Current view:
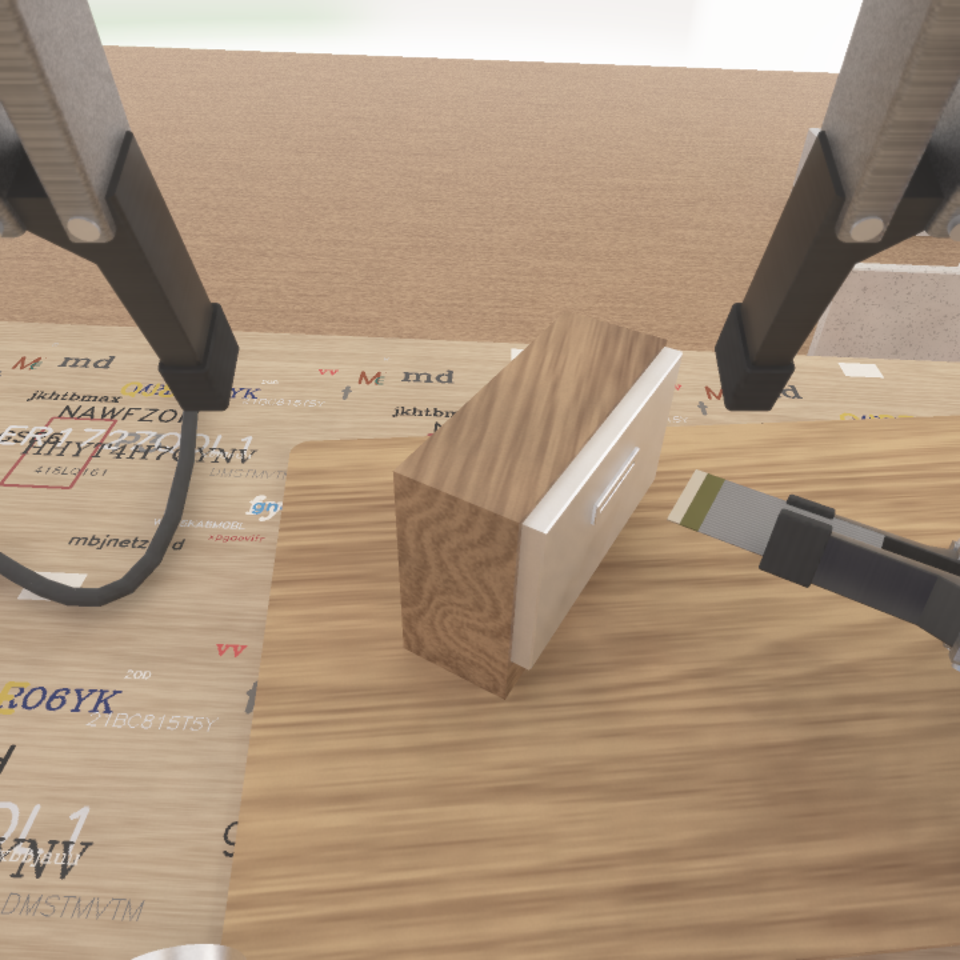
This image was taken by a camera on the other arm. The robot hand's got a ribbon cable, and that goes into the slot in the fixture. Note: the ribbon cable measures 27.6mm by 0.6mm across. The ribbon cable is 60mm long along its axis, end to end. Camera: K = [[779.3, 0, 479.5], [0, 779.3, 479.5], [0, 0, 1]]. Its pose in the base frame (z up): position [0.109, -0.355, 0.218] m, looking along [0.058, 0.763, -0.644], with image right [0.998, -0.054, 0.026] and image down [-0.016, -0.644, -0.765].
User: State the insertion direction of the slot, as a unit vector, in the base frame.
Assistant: [-0.83, 0.55, 0.00]

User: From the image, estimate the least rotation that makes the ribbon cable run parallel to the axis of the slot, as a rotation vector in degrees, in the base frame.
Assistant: [0, 0, 0]

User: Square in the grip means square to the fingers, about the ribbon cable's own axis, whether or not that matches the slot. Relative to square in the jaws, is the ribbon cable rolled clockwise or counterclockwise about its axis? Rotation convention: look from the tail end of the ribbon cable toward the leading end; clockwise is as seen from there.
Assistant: counterclockwise

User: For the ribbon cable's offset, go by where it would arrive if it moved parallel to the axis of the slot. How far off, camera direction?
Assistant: 6 mm too far from the camera.

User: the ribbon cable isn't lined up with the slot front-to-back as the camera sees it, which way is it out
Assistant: back, away from the camera

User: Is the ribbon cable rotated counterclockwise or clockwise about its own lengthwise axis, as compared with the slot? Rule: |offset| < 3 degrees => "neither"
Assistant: neither

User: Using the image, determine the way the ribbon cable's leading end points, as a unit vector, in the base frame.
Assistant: [-0.83, 0.55, 0.00]
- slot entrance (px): (618, 485)
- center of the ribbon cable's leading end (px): (681, 493)
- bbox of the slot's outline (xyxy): [600, 461, 634, 511]
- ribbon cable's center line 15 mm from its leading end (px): (727, 510)
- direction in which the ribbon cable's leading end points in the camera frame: [-0.86, -0.34, 0.37]
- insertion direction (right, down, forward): [-0.86, -0.34, 0.37]
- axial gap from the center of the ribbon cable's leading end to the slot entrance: 19 mm
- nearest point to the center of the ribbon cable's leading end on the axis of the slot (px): (674, 506)
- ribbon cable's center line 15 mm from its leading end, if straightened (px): (727, 510)
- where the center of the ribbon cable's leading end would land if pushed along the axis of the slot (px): (626, 473)
